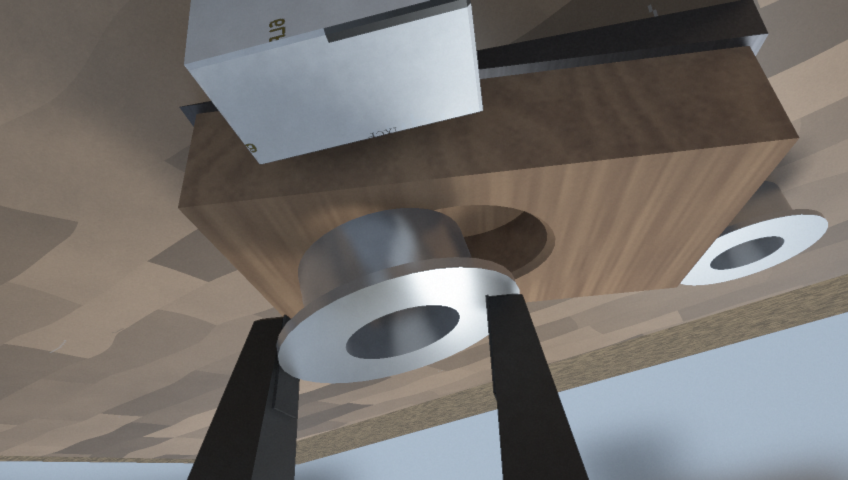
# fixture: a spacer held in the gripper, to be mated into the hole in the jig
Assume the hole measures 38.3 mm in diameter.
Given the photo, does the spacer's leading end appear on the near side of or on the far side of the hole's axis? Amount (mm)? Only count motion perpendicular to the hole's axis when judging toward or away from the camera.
Near side, 8.4 mm
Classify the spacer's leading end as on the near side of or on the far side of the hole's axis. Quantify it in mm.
Near side, 8.4 mm
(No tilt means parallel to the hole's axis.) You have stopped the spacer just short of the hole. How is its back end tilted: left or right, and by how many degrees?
Right, 13°
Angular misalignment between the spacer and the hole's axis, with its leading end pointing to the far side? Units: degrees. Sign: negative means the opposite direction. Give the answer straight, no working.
2
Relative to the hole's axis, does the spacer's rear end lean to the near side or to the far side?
Near side
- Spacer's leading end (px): (382, 259)
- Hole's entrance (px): (462, 255)
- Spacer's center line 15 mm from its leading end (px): (401, 325)
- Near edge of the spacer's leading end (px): (371, 213)
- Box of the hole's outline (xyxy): [377, 209, 548, 289]
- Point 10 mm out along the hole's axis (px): (467, 296)
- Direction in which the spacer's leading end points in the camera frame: [-0.28, -0.82, 0.50]
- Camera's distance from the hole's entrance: 11.6 cm
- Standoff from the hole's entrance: 4.0 mm
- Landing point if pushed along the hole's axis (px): (382, 242)
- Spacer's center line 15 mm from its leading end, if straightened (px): (384, 329)
